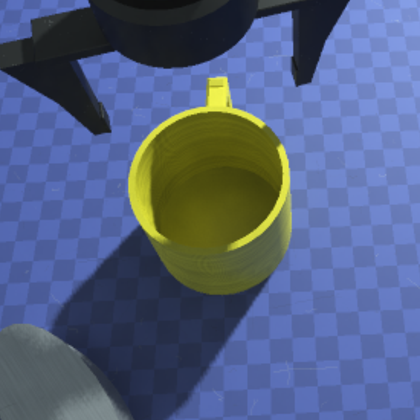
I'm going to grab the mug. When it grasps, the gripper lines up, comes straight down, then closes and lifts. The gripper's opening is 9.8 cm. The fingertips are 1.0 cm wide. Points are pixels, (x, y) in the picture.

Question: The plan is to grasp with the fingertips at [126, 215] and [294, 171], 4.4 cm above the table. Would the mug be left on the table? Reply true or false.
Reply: false
